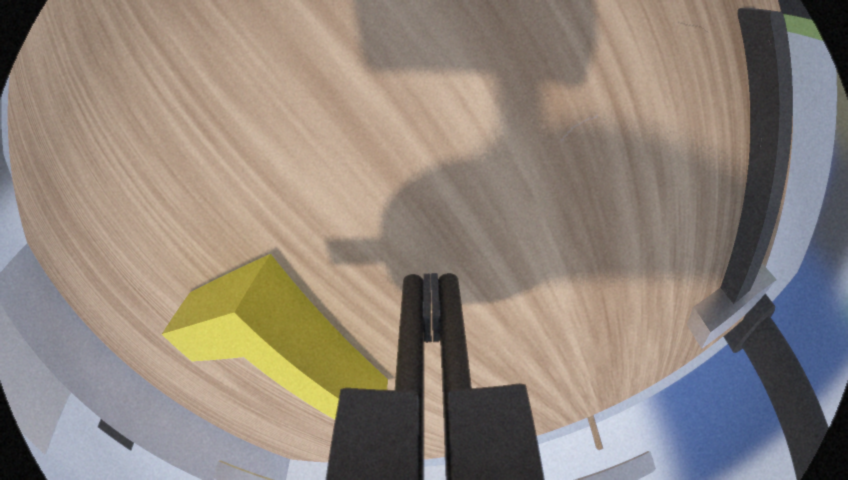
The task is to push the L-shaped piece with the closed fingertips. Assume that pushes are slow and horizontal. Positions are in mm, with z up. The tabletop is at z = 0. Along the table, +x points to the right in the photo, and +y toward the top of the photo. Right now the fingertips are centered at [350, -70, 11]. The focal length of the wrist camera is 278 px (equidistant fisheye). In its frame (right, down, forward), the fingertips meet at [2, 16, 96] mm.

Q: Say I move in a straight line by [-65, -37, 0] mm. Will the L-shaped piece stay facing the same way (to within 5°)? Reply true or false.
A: true

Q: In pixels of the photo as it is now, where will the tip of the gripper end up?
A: [293, 337]

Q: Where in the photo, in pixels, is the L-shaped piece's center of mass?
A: [276, 348]

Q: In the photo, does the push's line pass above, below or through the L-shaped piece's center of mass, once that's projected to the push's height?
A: Through it

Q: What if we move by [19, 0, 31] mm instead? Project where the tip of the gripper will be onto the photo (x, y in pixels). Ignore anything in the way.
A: [500, 362]

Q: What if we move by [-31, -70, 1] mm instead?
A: [370, 377]

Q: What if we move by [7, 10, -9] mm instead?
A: [451, 248]
